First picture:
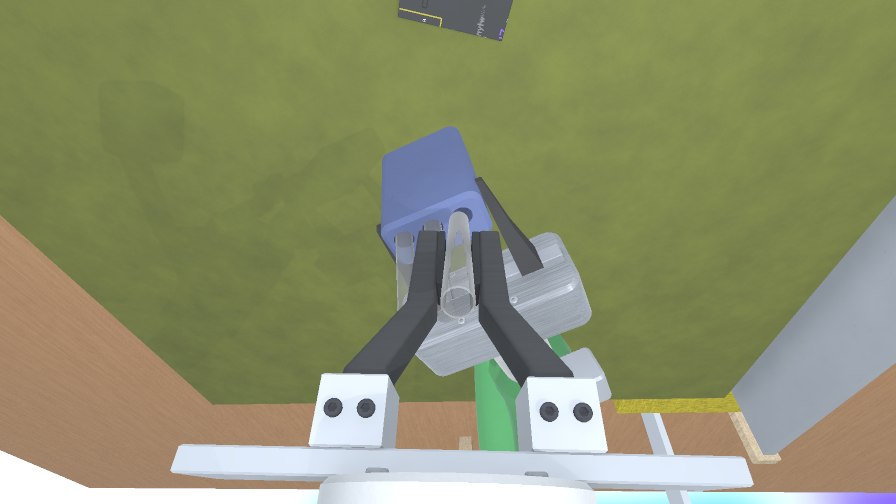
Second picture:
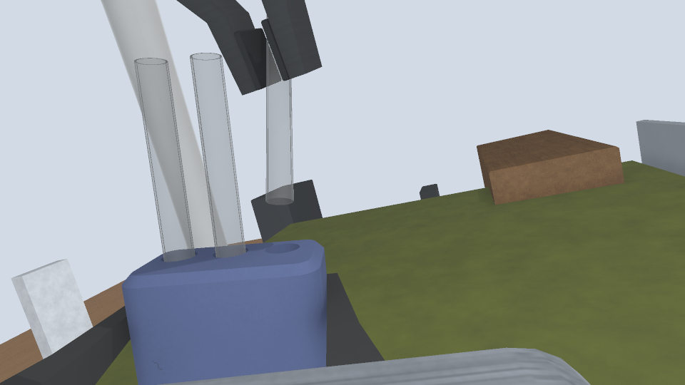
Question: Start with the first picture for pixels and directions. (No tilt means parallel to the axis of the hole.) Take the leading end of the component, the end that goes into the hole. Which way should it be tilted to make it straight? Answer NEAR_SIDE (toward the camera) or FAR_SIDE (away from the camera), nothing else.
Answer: NEAR_SIDE
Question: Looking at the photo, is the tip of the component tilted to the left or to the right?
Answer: To the right.
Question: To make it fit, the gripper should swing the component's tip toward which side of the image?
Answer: Left
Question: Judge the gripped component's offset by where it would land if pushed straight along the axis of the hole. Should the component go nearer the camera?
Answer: No
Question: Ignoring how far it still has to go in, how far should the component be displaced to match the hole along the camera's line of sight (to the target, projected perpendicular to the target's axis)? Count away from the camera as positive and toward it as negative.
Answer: +7 mm
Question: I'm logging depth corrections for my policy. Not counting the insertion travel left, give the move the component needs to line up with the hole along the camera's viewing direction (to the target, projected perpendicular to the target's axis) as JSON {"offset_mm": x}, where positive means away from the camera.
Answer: {"offset_mm": 7}
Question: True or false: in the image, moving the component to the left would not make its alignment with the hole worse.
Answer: False
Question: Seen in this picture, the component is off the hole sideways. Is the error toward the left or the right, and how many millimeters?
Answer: Toward the left, 2 mm
